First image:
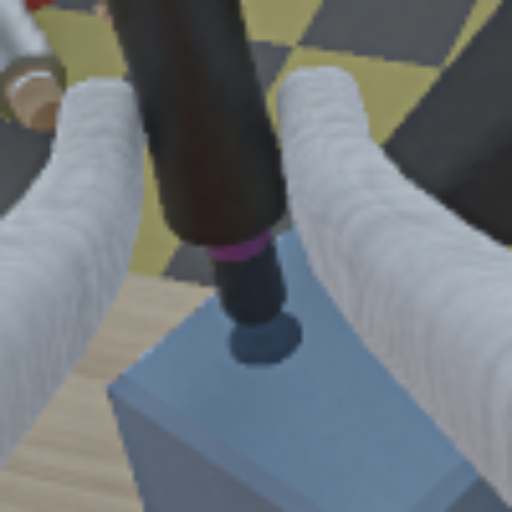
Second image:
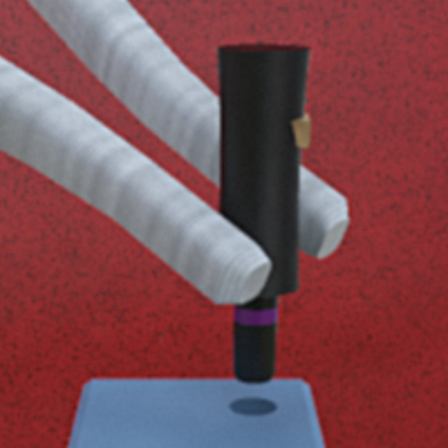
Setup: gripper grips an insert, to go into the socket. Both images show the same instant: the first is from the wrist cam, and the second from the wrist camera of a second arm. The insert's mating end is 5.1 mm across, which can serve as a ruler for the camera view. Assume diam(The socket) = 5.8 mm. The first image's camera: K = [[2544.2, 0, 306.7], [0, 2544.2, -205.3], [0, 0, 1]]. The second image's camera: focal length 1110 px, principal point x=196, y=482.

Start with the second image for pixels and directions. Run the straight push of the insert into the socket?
Yes. It's lined up and straight, so slide it straight in.
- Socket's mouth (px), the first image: x=265, y=337
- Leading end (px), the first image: x=256, y=304
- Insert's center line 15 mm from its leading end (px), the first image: x=217, y=161
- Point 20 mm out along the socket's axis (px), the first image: x=215, y=147
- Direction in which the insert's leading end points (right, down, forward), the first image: [0.18, 0.81, 0.57]
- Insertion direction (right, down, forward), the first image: [0.17, 0.81, 0.57]
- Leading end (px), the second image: x=253, y=377
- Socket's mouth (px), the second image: x=253, y=406
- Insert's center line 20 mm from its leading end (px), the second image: x=258, y=207
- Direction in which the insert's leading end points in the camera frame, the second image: [-0.01, 0.90, 0.44]
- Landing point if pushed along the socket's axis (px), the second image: x=253, y=406
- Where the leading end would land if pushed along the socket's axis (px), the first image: x=264, y=338
